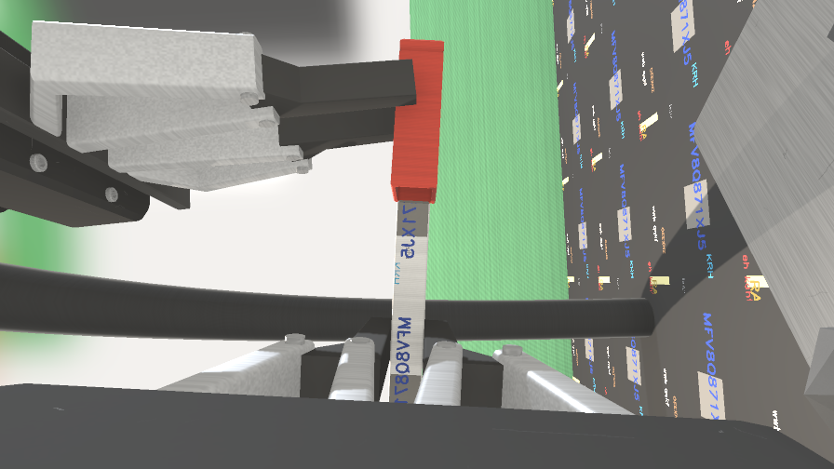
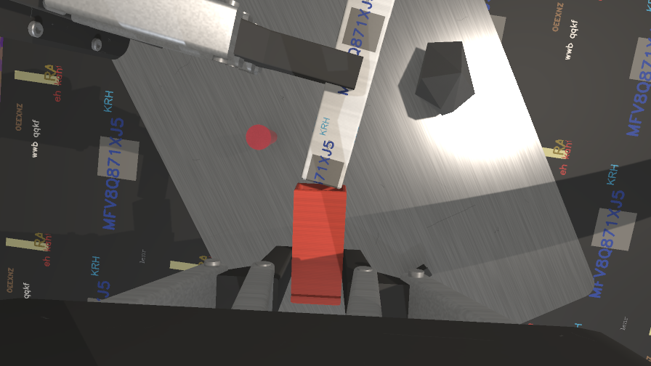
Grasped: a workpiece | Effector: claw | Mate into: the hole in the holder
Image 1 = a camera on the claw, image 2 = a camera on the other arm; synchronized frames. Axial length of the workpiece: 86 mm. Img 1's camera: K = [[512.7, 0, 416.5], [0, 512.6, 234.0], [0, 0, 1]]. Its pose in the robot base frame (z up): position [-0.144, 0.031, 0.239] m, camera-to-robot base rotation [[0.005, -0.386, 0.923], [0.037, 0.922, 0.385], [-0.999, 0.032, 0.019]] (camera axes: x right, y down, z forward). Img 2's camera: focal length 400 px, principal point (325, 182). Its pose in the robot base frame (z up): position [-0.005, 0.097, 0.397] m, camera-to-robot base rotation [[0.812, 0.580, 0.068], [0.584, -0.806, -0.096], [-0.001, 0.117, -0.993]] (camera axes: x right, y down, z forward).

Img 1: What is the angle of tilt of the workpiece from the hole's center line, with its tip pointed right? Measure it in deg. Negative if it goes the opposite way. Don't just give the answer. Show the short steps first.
Tip at (414, 201)
50 mm back along its center line: (406, 363)
If it were straight, that would be at (404, 370)
The difference has a component of 1.9 px right
At about 3.36 px/mm, that's 1.9 / 3.36 = 0.6 mm
Its rear end leans asin(0.6 / 50) = 1° that way, so its tip points left
Answer: -1

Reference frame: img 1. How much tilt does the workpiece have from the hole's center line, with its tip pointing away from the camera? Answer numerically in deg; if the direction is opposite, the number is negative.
-13
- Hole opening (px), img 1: (414, 195)
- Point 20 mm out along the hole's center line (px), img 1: (410, 260)
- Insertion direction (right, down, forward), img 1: [0.05, -0.98, 0.18]
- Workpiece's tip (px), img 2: (321, 182)
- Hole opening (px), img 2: (320, 187)
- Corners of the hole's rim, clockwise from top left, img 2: (300, 183), (342, 185), (343, 191), (297, 189)
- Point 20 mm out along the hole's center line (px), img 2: (323, 135)
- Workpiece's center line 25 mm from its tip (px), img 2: (338, 119)
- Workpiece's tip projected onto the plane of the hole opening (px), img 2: (320, 187)
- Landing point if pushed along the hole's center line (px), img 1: (414, 195)
